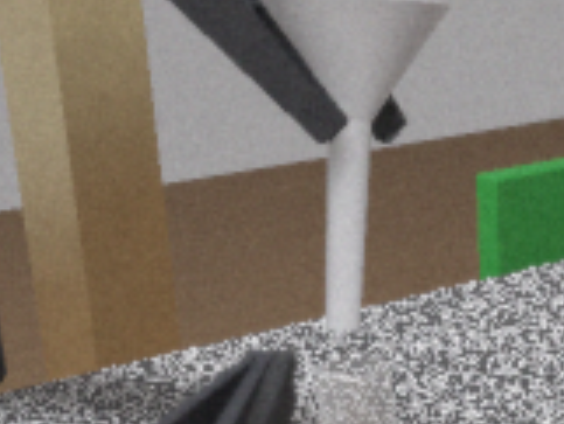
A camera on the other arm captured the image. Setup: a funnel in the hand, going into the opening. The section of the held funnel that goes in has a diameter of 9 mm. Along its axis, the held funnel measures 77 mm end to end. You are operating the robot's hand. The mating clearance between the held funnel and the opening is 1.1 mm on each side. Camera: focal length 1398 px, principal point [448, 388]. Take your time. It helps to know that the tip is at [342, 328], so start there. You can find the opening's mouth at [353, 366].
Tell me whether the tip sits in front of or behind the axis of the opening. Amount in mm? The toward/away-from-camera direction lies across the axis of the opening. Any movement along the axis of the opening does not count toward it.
Unclear from this view: somewhere between 6.0 mm in front and 4.0 mm behind. I'd look again from closer, or from another side.
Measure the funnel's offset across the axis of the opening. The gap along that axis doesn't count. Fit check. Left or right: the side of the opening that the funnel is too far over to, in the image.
Left
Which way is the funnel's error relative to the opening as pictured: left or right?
Left
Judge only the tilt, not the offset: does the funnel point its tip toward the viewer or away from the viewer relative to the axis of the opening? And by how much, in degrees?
9° toward
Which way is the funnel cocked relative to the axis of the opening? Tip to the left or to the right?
left
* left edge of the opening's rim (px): [327, 368]
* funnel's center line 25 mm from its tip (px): [346, 209]
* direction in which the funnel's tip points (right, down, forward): [-0.05, 0.98, 0.19]
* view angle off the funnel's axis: 81°
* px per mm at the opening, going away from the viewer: 1.6
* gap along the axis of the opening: 8.4 mm
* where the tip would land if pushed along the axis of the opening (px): [345, 365]
